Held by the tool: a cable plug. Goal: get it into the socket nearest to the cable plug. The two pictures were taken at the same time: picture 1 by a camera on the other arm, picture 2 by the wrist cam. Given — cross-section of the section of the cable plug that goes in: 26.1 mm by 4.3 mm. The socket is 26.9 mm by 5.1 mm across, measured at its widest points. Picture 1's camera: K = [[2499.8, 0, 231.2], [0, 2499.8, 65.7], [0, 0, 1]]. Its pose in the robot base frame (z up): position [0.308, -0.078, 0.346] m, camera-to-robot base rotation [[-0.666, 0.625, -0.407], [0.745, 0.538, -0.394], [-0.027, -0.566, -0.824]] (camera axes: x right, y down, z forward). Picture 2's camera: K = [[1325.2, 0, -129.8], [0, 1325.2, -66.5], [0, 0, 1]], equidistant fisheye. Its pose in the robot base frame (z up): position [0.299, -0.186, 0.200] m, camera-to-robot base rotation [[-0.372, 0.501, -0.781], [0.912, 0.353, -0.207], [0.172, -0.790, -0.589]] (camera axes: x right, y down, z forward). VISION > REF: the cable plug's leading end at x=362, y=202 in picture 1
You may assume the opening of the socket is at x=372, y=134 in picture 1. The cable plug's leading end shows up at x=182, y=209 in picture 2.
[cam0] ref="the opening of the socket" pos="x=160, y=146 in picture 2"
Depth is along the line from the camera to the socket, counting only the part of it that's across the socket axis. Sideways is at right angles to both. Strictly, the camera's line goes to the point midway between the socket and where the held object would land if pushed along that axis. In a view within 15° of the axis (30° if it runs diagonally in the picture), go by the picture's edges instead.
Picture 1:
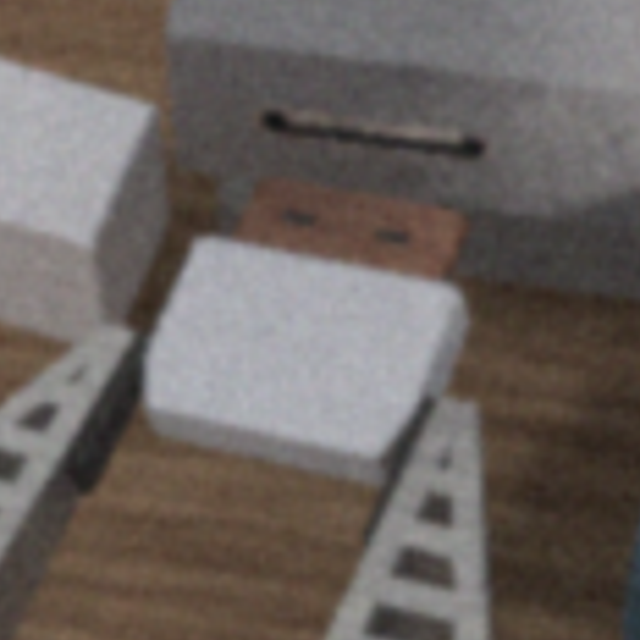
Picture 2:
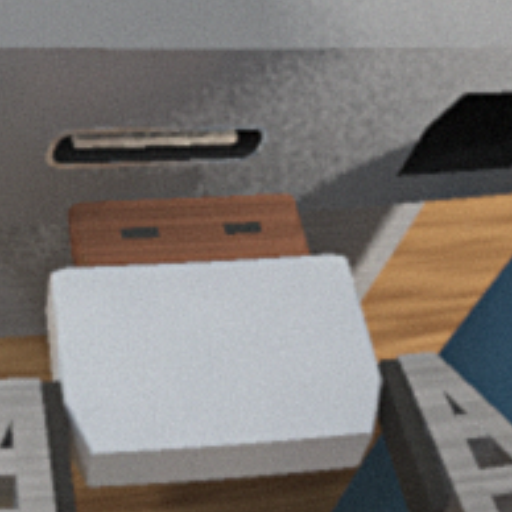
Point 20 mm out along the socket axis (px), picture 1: x=347, y=281
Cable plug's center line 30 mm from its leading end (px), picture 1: x=275, y=420
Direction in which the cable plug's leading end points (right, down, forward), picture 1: [0.35, -0.77, 0.53]
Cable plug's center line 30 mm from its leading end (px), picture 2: x=225, y=433
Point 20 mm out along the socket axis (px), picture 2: x=218, y=281
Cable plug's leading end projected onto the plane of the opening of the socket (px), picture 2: x=158, y=154
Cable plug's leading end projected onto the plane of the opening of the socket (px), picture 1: x=373, y=140
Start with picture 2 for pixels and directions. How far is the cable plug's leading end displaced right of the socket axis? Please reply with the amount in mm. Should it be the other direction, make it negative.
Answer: -0.6
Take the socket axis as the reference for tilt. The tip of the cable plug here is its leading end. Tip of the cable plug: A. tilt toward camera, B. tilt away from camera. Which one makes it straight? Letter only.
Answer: A
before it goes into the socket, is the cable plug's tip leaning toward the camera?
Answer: no
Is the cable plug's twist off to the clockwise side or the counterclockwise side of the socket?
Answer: counterclockwise
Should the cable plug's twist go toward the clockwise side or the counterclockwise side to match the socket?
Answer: clockwise
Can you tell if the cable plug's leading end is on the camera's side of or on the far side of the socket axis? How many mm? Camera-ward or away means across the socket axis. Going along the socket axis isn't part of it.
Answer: Far side, 1.1 mm
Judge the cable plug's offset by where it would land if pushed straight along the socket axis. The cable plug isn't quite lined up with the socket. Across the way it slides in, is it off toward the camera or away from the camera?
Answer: away
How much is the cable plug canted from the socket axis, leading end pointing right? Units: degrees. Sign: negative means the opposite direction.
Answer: +8.6
